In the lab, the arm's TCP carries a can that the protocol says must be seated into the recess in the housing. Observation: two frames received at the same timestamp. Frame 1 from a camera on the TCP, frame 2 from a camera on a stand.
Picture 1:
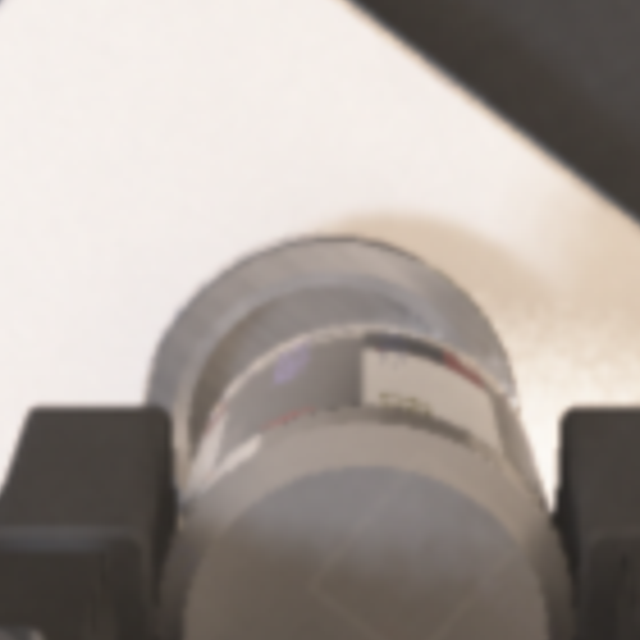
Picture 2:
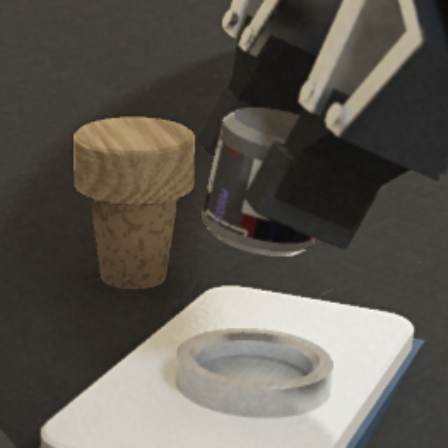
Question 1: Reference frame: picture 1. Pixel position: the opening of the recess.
[332, 430]
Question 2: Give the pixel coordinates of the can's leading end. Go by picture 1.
[365, 482]
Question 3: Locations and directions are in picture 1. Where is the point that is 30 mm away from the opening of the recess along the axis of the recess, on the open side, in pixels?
[366, 506]
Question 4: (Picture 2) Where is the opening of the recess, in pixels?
[254, 355]
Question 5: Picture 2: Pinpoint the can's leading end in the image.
[256, 235]
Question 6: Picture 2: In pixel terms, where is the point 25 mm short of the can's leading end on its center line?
[281, 132]
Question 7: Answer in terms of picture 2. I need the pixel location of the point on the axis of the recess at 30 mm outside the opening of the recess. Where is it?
[263, 234]
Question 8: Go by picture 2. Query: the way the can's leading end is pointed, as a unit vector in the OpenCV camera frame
[-0.19, 0.90, 0.40]
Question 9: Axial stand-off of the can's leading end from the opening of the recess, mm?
30 mm
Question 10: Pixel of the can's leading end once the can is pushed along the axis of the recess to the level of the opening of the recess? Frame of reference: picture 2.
[247, 356]
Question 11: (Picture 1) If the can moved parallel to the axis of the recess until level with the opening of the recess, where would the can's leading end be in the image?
[331, 411]
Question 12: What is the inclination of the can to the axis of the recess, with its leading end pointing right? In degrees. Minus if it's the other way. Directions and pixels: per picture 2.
-9
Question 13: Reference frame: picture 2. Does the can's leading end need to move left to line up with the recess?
No
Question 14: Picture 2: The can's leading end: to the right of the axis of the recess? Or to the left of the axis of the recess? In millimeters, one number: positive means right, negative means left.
-2
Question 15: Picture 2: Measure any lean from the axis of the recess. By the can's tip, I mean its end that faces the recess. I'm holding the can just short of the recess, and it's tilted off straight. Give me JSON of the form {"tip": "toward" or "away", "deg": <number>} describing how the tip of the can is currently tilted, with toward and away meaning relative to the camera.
{"tip": "away", "deg": 3}
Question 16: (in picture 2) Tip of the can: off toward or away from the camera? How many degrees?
Away, 3°
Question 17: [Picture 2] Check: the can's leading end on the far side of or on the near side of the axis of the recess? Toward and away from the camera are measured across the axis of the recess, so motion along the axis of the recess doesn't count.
Near side
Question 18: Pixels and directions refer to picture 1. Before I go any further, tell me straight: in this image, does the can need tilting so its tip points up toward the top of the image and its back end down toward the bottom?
No
